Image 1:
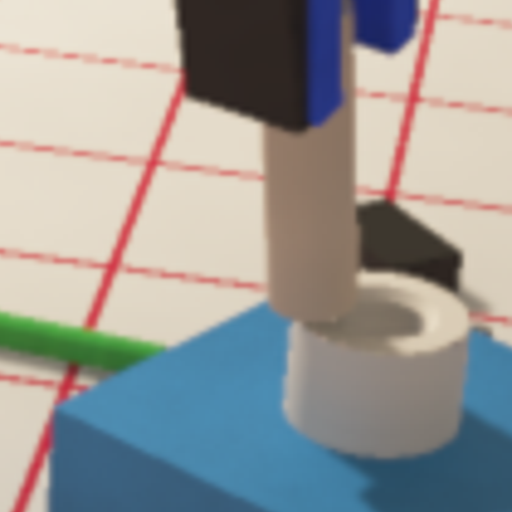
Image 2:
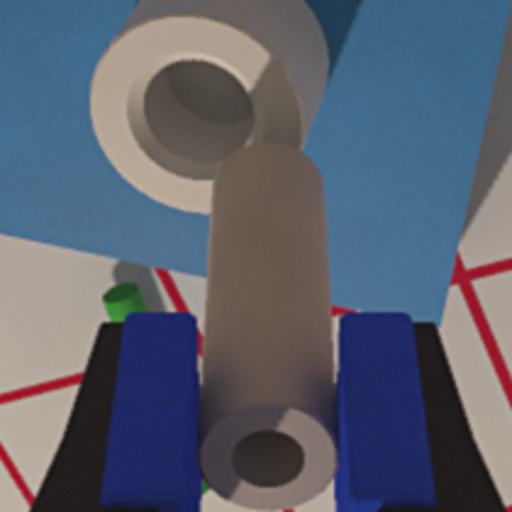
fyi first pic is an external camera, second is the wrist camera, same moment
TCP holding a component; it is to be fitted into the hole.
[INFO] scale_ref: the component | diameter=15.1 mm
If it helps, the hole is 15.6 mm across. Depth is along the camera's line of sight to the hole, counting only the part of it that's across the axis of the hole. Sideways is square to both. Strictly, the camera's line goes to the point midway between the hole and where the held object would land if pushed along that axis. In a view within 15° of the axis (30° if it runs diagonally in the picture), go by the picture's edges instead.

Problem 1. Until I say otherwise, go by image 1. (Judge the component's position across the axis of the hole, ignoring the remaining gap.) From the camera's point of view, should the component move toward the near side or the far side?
Toward the far side.
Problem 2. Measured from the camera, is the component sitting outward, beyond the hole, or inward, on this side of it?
Inward
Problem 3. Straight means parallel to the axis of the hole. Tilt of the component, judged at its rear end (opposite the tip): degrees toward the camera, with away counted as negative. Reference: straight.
10.2°
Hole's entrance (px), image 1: (382, 311)
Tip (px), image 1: (312, 295)
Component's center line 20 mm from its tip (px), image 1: (309, 196)
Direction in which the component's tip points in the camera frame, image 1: [0.06, 0.83, 0.56]
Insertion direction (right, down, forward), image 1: [-0.06, 0.91, 0.41]
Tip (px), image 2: (268, 192)
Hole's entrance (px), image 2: (195, 118)
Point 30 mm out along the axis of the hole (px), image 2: (136, 228)
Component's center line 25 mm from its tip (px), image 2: (268, 293)
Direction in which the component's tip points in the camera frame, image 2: [0.00, -0.57, 0.82]
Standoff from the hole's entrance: 0.0048 m
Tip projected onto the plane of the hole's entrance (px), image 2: (275, 175)
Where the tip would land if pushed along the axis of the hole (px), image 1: (309, 320)
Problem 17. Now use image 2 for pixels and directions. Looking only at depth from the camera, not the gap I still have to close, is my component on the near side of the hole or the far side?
It's on the far side.
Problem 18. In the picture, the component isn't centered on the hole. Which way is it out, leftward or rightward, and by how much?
Rightward, 13.1 mm
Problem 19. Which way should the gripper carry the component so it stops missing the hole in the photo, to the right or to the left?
It should carry it to the left.
